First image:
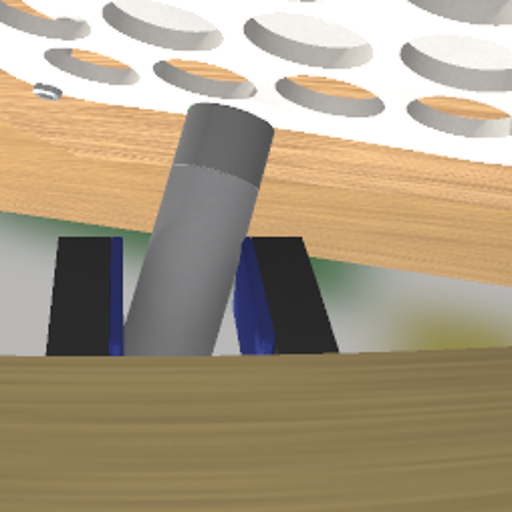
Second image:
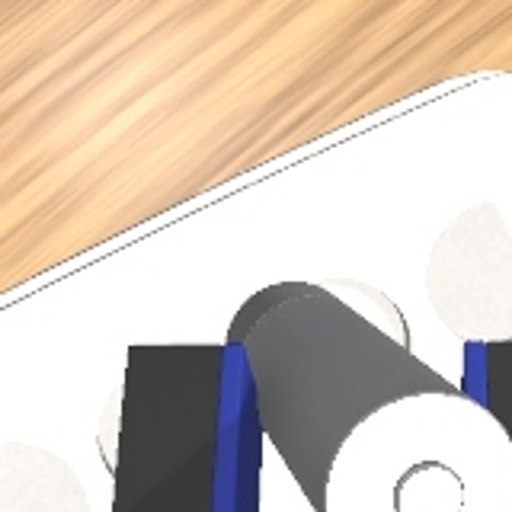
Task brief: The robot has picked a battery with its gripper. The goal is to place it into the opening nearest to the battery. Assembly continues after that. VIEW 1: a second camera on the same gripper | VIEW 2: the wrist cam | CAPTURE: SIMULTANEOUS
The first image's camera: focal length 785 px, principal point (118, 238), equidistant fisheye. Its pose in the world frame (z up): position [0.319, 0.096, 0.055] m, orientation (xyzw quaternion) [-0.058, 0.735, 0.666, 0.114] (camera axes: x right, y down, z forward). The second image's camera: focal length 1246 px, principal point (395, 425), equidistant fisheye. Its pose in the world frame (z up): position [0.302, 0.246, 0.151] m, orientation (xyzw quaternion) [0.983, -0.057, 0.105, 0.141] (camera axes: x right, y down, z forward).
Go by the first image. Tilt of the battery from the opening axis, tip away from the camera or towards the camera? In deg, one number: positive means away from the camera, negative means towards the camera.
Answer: 0
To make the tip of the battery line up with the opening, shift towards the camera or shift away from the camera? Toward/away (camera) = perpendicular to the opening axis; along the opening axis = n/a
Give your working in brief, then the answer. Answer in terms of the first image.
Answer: The first image: tip at (232, 118), opening at (204, 80)
The second image: tip at (290, 346), opening at (337, 352)
Let g be the gap along the axis, d the offset away from the first image's camera, and s the offset to the right in the first image
s ≈ 5.7 mm
In the first image it looks 4.8 mm out along the axis: 0.95 g + 0.3 d - 0.01 s = 4.8
In the second image it looks -3.7 mm out along the axis: 0.27 g - 0.8 d - 0.54 s = -3.7
Solving: g = 4.4 mm, d = 2.3 mm
Answer: Towards
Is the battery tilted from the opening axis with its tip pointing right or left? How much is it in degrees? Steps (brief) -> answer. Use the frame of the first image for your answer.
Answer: Tip at (232, 118)
30 mm back along its center line: (180, 300)
If it were straight, that would be at (188, 303)
The difference has a component of 8.6 px left
At about 6.47 px/mm, that's 8.6 / 6.47 = 1.3 mm
Its back end leans asin(1.3 / 30) = 2° that way, so its tip points right
Answer: Right, 2 degrees
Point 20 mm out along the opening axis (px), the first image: (175, 202)
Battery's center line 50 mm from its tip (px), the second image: (426, 493)
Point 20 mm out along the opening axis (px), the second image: (374, 396)
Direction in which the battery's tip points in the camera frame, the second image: [-0.27, -0.26, 0.93]
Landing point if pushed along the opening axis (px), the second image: (285, 338)
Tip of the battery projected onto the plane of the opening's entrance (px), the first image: (237, 92)
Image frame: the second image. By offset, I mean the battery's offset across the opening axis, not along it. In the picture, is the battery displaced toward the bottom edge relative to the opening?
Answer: No
